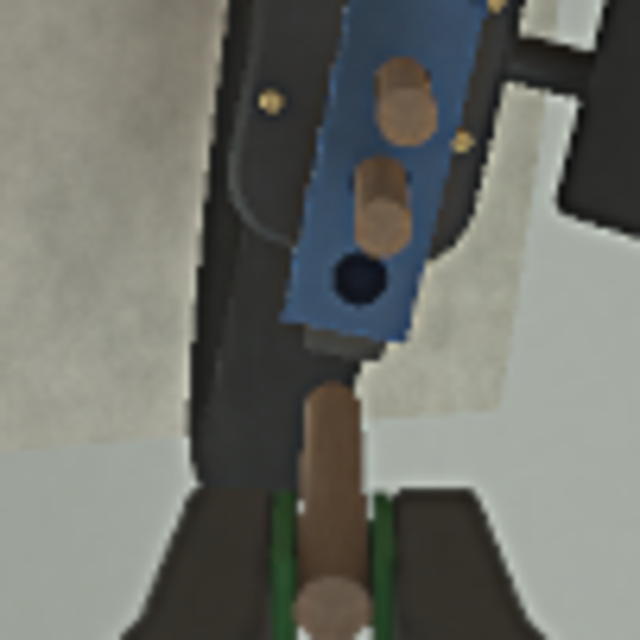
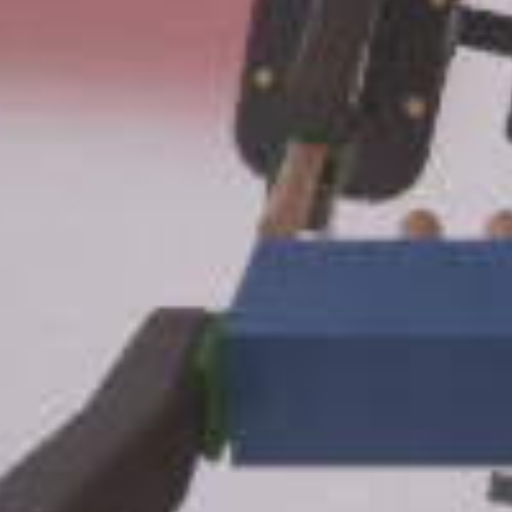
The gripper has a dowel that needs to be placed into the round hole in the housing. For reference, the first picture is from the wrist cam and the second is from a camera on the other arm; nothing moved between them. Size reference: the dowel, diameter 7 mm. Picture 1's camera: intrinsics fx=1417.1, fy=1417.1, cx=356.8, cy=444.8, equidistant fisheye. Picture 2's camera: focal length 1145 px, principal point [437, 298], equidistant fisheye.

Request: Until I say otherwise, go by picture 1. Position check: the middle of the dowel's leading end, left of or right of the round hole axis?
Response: Left
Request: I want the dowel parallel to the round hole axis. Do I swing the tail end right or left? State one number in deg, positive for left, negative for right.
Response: 1
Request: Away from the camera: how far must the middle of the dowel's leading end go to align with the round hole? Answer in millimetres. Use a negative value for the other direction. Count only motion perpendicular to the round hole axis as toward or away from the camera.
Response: -9.0
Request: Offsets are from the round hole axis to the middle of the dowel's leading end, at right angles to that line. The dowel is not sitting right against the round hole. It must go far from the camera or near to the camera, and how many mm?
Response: Near to the camera, by 9.0 mm.
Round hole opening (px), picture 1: [359, 278]
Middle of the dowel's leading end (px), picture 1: [333, 410]
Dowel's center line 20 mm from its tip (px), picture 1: [333, 476]
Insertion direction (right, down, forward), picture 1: [0.01, -0.39, 0.92]
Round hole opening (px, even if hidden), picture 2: [319, 293]
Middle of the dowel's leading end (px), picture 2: [278, 232]
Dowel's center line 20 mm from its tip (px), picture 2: [293, 190]
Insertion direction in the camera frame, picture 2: [0.00, 0.41, -0.91]
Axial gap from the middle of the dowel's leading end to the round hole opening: 27.2 mm
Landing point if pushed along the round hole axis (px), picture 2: [253, 301]
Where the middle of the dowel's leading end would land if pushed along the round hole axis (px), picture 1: [337, 339]
